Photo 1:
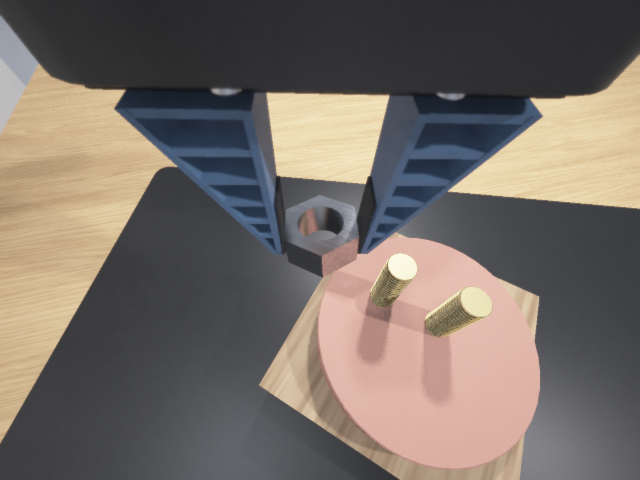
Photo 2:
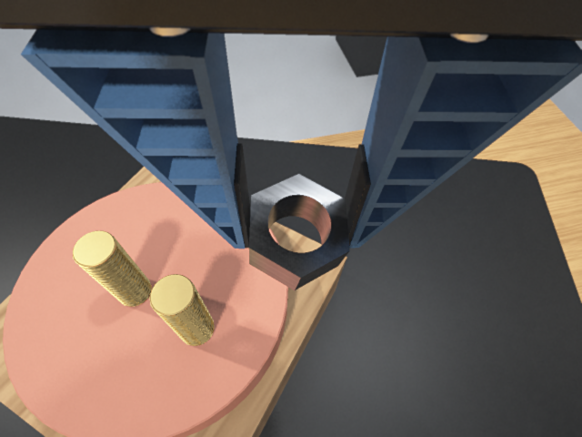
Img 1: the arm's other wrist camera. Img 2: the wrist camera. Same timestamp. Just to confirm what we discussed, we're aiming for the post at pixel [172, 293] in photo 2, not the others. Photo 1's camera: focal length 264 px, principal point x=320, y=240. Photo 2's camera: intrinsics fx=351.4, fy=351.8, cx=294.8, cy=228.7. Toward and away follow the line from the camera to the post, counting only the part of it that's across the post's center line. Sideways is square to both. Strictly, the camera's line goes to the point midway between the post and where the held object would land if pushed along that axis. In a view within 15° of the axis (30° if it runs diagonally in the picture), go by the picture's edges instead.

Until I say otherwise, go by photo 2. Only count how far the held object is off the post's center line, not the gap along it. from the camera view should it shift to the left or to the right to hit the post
to the left
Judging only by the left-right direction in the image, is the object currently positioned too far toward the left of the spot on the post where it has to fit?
No
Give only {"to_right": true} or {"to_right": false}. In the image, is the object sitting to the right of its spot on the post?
{"to_right": true}
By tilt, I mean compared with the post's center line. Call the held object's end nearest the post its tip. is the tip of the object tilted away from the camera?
yes
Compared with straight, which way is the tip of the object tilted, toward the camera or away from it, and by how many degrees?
Away from the camera, 9°
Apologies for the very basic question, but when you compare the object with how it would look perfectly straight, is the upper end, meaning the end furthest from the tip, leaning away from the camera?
No
